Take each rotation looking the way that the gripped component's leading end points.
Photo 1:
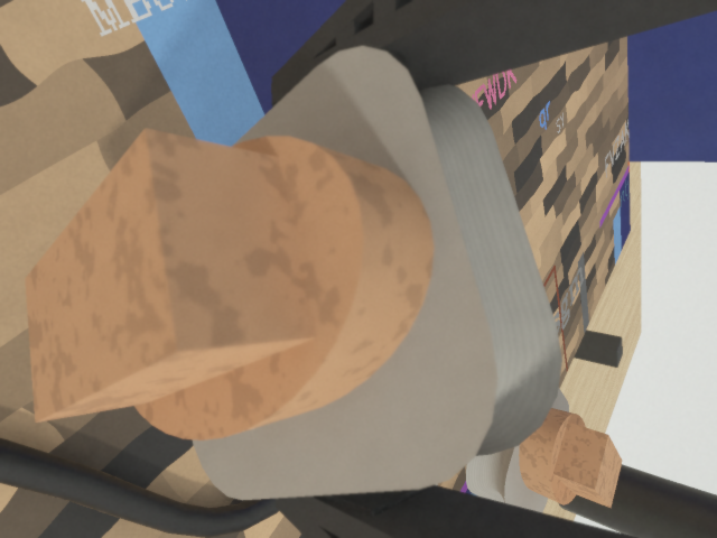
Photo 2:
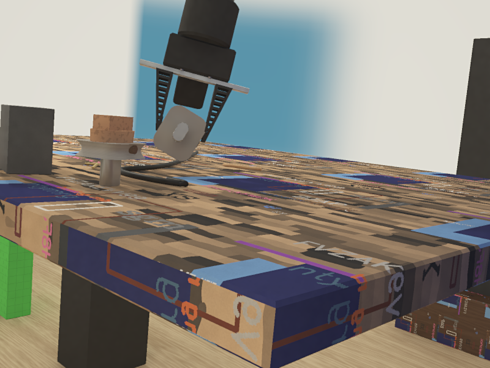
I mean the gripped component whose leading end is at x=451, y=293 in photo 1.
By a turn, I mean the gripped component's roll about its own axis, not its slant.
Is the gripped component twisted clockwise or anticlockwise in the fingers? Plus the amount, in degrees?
Anticlockwise, 17°
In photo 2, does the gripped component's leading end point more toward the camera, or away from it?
Toward
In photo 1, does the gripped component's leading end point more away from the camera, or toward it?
Away
